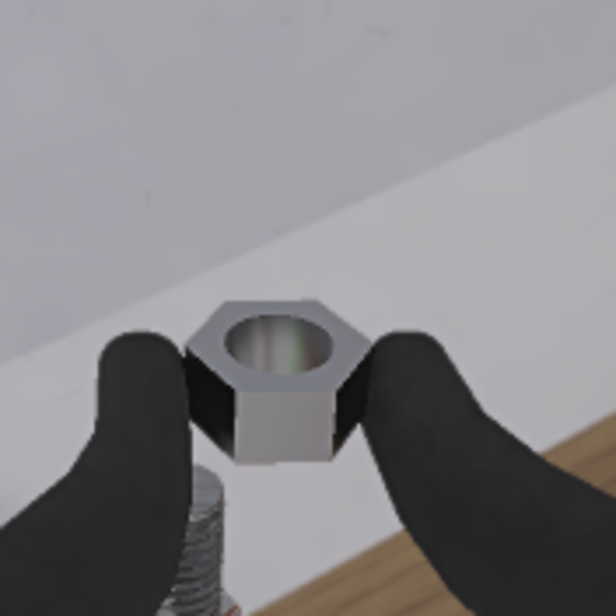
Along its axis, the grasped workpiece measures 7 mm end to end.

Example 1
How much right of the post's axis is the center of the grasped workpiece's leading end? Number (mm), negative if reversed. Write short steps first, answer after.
Leading end at [274, 415], post at [178, 488]
Gap along the axis ≈ 7.9 mm
Pushed straight on, it lands at [270, 494]
Its miss has a component of 92.5 px right
Scale that way ≈ 12.22 px/mm
Offset = 92.5 / 12.22 = 7.6 mm
=> 7.6
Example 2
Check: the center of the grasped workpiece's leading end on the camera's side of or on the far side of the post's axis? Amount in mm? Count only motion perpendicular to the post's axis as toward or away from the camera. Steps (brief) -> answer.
Leading end at [274, 415], post at [178, 488]
Gap along the axis ≈ 7.9 mm
Pushed straight on, it lands at [270, 494]
Its miss has a component of 1.6 px towards the camera
Scale that way ≈ 7.66 px/mm
Offset = 1.6 / 7.66 = 0.2 mm
=> 0.2 mm to the camera's side
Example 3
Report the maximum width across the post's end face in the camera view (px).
93
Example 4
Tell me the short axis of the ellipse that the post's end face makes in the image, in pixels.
58
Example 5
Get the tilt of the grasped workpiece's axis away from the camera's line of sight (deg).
54
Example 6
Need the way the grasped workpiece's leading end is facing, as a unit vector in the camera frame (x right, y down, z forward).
[-0.01, 0.87, 0.49]
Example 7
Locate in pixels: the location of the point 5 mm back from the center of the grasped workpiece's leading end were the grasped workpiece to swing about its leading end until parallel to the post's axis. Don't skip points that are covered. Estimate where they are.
[277, 363]
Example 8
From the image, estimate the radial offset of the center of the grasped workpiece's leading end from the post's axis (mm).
7.6
